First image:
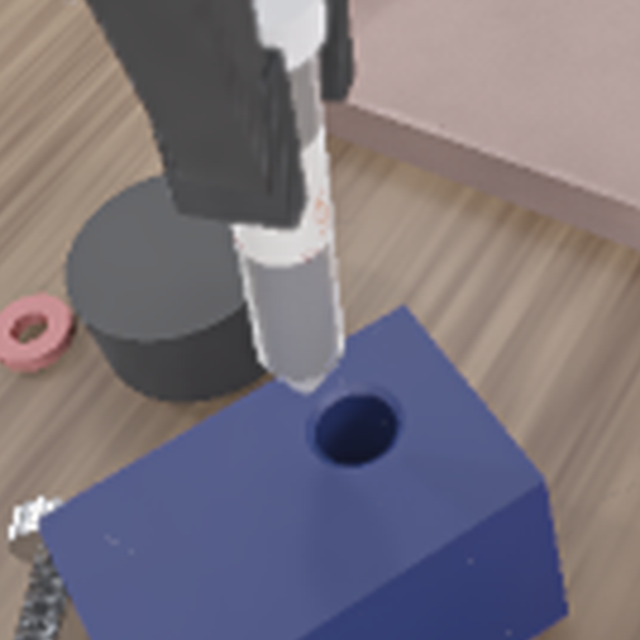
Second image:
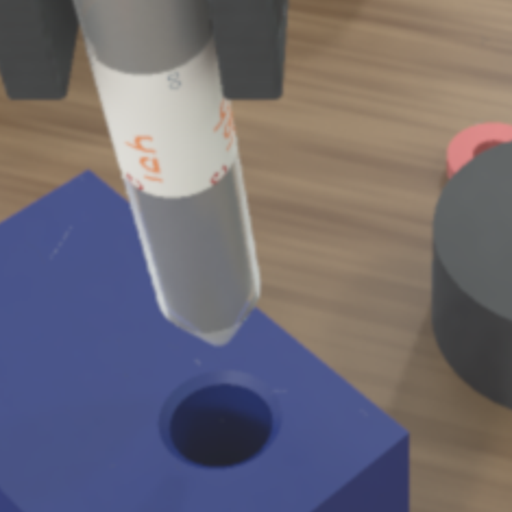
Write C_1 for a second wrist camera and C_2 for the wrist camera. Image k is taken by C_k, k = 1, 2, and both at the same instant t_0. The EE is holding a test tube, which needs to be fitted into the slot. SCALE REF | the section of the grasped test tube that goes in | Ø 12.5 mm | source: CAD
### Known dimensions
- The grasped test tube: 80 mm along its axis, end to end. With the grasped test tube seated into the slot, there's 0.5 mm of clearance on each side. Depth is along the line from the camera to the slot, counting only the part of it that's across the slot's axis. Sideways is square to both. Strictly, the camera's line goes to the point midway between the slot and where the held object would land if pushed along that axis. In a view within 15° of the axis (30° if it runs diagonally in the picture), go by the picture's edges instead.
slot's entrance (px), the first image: (354, 424)
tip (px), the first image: (306, 384)
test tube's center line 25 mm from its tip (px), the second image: (194, 225)
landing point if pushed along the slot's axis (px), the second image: (226, 383)
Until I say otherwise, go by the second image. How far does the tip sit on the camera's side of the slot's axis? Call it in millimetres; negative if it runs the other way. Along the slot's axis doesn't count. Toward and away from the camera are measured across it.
-6
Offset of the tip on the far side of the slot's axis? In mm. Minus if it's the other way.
+6
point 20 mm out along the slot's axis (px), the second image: (205, 318)
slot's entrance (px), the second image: (220, 418)
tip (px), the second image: (219, 335)
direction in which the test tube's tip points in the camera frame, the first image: [-0.04, 0.57, 0.82]
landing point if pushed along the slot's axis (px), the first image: (321, 419)
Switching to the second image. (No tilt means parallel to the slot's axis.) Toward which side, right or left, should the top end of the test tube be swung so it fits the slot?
right
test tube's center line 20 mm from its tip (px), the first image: (295, 311)
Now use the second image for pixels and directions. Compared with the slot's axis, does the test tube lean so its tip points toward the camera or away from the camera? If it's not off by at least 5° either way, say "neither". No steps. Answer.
away
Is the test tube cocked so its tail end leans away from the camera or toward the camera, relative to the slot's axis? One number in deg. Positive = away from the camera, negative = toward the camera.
-9.4
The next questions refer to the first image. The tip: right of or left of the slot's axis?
left
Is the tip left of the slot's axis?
yes
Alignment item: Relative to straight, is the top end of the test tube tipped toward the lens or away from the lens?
The top end is tipped 6.0° toward the lens.
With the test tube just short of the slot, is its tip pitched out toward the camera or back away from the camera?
Back away from the camera
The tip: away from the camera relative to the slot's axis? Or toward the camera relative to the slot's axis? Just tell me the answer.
away
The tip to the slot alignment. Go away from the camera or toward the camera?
toward
